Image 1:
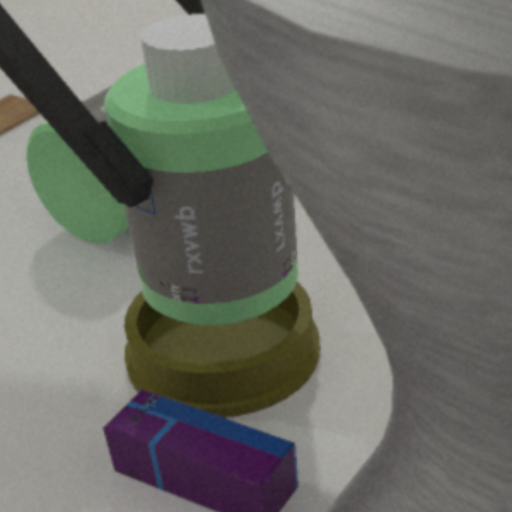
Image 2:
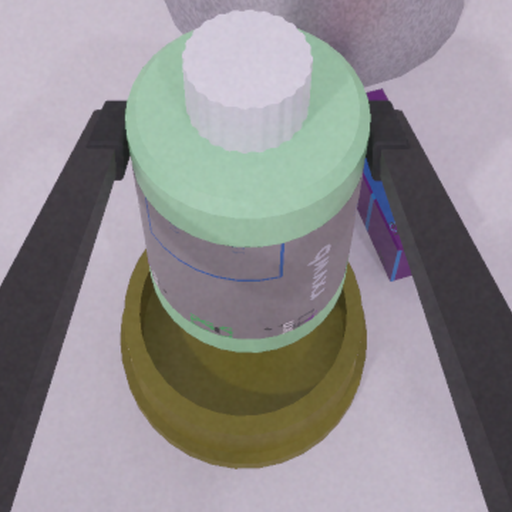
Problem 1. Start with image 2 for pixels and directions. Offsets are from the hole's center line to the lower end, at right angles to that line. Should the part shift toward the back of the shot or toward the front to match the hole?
Toward the front
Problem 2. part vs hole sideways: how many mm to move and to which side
1.2 mm, left
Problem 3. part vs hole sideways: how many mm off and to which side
1.2 mm, right
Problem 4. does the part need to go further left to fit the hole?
yes
